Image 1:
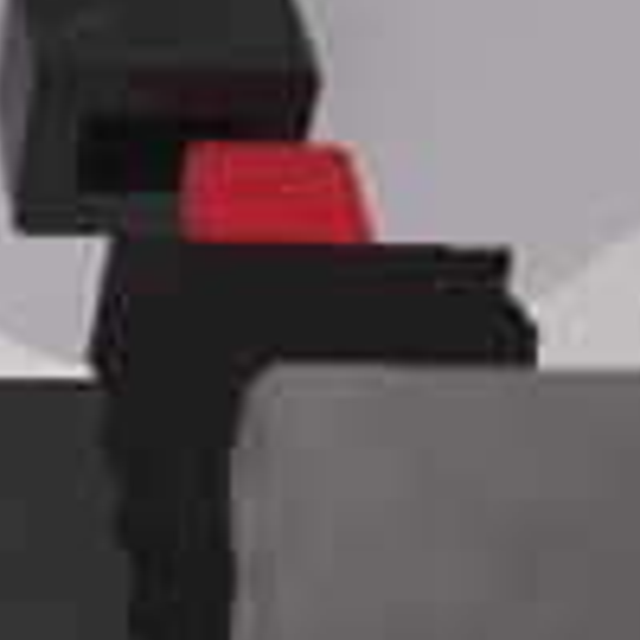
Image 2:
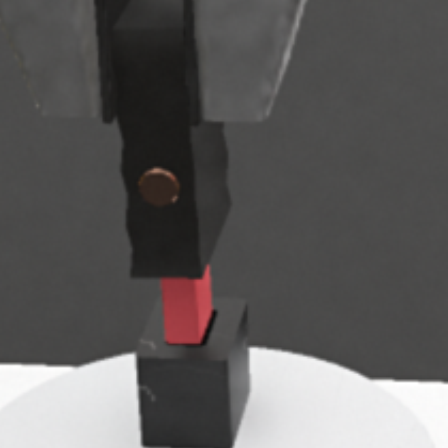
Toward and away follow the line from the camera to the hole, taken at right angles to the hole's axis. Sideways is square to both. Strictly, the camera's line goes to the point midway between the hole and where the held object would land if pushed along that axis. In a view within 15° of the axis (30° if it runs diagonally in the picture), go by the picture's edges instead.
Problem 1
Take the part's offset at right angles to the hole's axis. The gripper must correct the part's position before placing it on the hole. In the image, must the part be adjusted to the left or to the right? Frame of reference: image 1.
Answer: To the left
